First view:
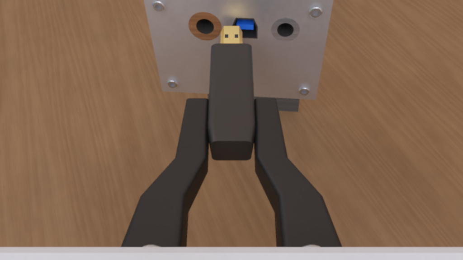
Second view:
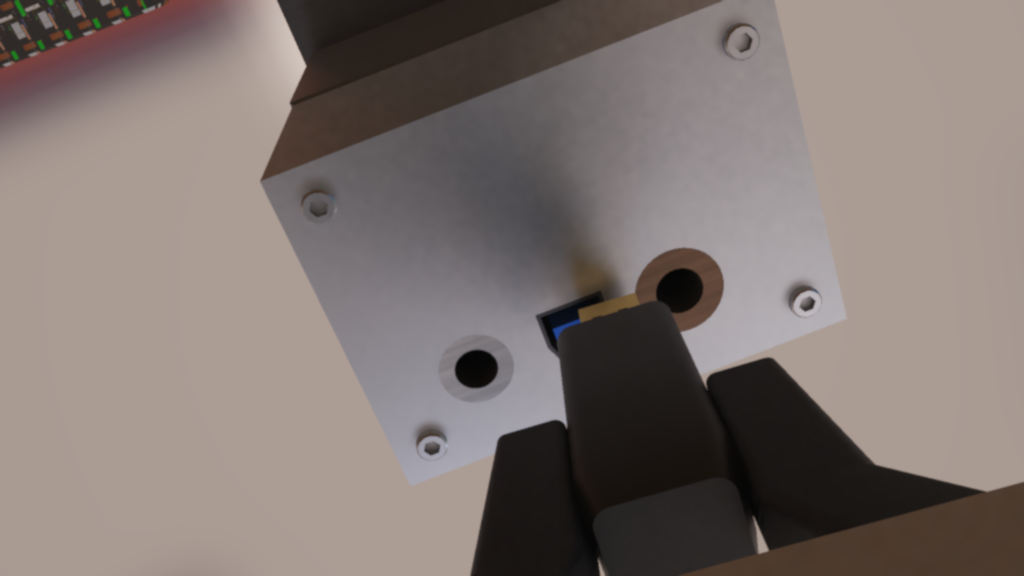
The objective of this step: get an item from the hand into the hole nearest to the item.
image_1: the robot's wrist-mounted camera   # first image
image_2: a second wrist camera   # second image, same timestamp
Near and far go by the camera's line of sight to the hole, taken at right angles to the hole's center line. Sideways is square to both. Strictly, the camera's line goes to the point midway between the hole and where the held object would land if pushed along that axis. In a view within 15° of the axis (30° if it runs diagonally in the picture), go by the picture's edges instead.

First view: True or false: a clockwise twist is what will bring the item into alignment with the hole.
False
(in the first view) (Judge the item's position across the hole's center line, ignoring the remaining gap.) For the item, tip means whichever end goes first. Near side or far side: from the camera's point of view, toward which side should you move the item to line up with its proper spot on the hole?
Near side
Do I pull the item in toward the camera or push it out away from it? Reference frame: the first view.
Pull it in toward the camera, 1 mm.
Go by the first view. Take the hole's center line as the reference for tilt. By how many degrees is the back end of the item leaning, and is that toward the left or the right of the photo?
7°, toward the right.
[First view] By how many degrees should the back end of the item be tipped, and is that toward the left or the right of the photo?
7°, toward the left.
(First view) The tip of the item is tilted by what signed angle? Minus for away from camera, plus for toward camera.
+5°
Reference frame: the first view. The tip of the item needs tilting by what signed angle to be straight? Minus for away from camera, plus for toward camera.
-5°
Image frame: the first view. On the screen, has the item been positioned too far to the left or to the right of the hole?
It has been positioned too far to the left.
